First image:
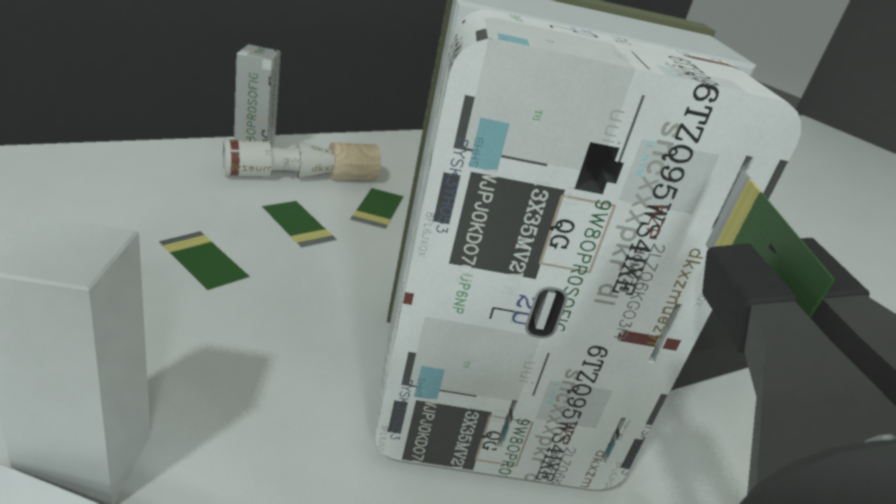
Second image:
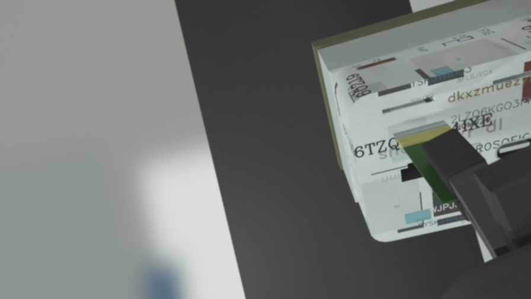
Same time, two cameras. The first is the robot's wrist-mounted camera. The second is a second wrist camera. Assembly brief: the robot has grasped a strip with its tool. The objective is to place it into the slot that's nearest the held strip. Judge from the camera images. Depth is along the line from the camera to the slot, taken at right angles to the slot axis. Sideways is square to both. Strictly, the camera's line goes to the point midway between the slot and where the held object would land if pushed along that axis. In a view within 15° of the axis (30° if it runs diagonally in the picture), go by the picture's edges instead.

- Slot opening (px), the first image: (731, 195)
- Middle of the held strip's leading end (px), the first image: (724, 209)
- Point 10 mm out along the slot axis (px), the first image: (748, 215)
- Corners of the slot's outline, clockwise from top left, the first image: (746, 156), (753, 157), (717, 232), (711, 231)
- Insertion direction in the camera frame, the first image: [0.01, -0.51, 0.86]
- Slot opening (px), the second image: (408, 105)
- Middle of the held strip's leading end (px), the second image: (418, 127)
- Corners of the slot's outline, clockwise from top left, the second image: (382, 110), (433, 96), (434, 100), (383, 113)
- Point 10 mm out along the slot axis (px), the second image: (417, 116)
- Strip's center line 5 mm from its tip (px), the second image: (423, 134)
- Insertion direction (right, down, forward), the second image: [-0.02, -0.51, 0.86]
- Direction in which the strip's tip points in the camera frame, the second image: [-0.06, -0.52, 0.85]
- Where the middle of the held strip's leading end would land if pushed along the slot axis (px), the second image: (409, 117)
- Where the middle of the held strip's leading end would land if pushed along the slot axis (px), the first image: (710, 191)
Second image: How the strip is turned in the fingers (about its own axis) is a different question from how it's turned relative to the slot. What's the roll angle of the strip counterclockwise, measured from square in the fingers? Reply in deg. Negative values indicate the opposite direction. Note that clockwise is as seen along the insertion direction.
-18
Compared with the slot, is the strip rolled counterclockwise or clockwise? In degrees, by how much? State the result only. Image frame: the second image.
0 degrees
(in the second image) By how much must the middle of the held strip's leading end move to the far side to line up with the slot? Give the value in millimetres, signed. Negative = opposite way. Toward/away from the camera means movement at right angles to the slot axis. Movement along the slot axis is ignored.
-4.7
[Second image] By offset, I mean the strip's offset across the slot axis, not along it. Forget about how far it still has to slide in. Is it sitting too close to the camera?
No
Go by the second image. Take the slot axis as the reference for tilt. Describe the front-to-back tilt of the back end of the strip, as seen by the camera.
Leaning away from the camera
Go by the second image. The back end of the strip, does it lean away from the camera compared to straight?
Yes
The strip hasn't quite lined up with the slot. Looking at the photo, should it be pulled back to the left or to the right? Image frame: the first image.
It should be pulled back to the right.
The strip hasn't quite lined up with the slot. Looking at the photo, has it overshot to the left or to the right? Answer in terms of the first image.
It has overshot to the left.
